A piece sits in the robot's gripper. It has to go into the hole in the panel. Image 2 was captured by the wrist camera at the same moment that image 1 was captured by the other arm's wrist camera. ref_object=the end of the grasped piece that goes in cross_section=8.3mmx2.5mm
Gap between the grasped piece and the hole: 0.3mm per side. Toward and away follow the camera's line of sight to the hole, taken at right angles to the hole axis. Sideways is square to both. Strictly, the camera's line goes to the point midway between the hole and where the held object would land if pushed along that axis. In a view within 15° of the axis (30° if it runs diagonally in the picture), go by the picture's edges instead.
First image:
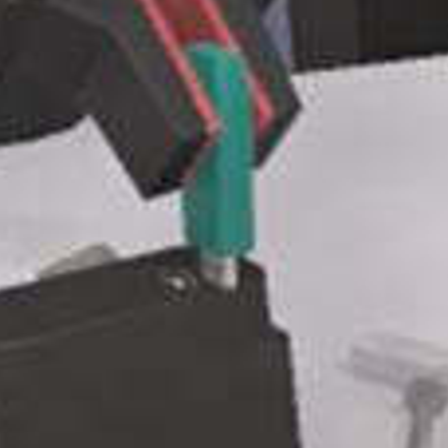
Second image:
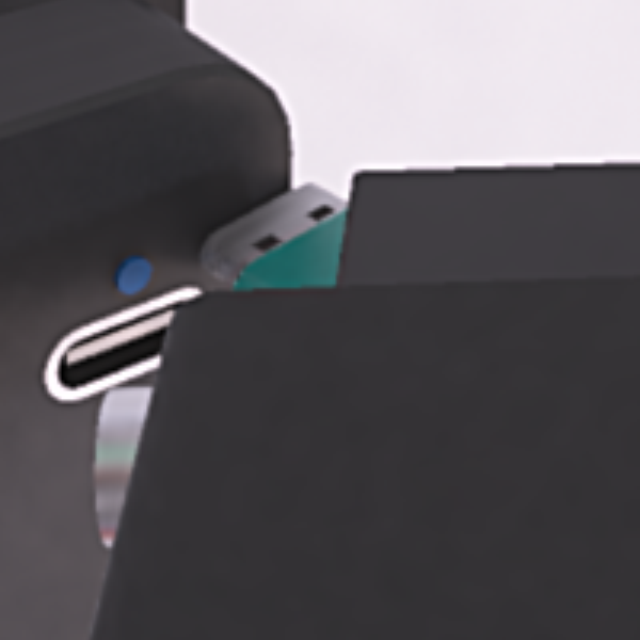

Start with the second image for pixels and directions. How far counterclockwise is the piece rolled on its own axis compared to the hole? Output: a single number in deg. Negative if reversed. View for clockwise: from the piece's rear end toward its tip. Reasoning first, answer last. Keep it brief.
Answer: Across its tip, its midline runs from [198, 259] to [318, 193]
Matched to the hole, that would run from [197, 249] to [319, 202]
So it's rolled about 8° counterclockwise
So: 8
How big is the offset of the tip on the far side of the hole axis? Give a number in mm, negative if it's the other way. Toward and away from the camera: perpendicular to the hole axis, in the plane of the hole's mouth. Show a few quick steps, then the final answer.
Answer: The second image: tip at [260, 225], hole at [130, 343]
The first image: tip at [219, 282], hole at [178, 278]
Let g be the gap along the axis, d the offset away from the second image's camera, and s the offset downward in the second image
s ≈ -9.0 mm
In the second image it looks 1.2 mm out along the axis: 0.72 g + 0.69 d + 0.03 s = 1.2
In the first image it looks -1.6 mm out along the axis: 0.94 g - 0.29 d + 0.15 s = -1.6
Solving: g = 0.3 mm, d = 1.8 mm
So: 1.8
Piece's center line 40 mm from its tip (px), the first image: [213, 62]
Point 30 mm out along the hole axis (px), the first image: [158, 118]
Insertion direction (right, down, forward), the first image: [0.05, 0.94, 0.35]
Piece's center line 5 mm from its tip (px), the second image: [316, 258]
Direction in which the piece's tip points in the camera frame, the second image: [-0.71, -0.25, 0.65]
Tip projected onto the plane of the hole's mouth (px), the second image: [256, 222]
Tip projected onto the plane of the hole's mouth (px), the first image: [219, 284]
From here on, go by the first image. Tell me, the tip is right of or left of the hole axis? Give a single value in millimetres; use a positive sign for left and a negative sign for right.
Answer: -7.2
